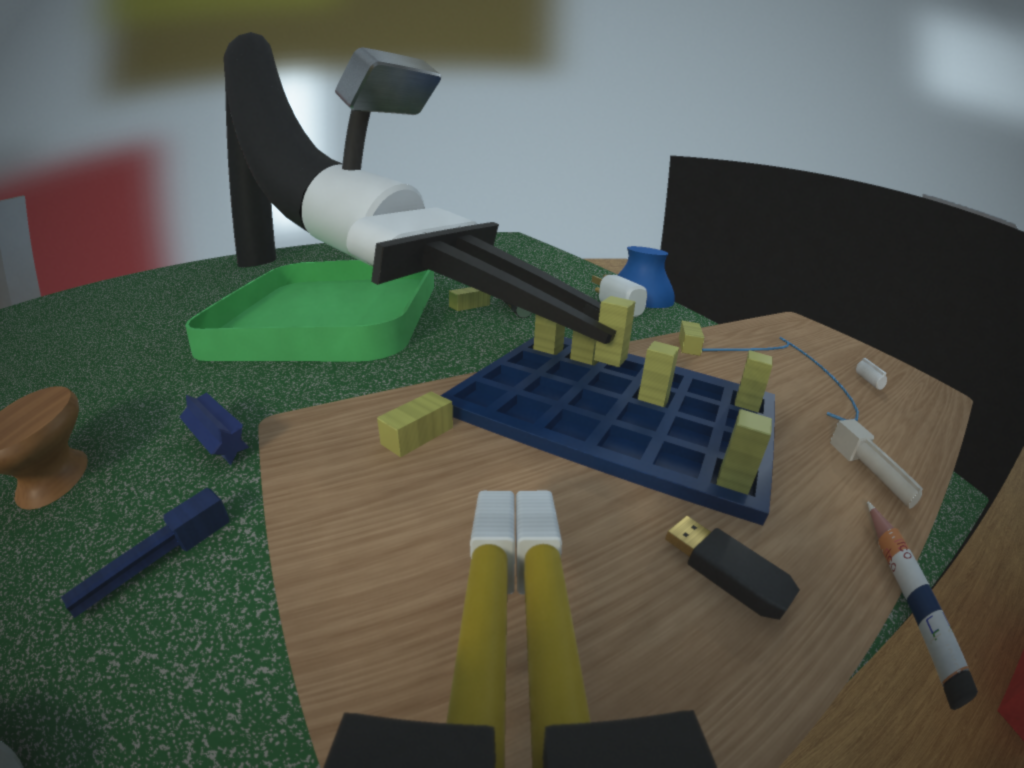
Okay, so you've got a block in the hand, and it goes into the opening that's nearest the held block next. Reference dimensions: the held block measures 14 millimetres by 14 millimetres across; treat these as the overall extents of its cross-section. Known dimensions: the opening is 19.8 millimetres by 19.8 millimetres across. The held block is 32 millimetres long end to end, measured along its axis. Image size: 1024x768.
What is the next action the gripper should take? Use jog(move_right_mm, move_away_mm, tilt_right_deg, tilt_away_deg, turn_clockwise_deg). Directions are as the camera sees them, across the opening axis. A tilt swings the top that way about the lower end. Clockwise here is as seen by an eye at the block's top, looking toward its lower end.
jog(1.6, 0.0, 0, 0, 0)

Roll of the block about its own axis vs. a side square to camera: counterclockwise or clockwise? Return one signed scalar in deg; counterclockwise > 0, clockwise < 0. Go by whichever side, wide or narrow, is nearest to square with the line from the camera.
-16
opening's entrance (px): (610, 382)
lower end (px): (610, 359)
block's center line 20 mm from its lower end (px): (615, 324)
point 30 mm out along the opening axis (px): (618, 330)
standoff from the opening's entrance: 13 mm
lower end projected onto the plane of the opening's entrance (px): (607, 382)
